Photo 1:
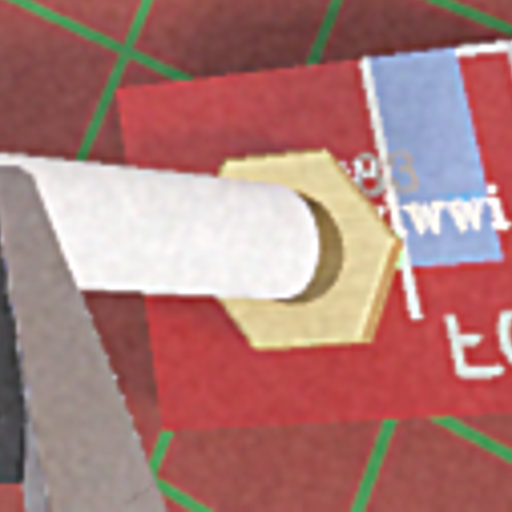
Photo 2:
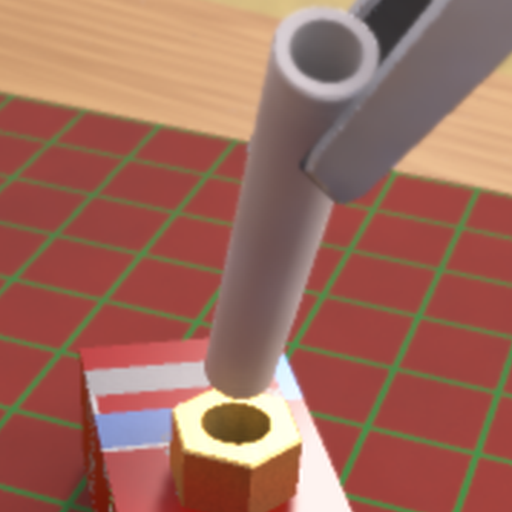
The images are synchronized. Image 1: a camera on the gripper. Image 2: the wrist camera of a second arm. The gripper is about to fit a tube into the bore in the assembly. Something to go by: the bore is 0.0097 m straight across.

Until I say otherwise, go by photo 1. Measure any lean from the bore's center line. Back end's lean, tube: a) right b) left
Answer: b
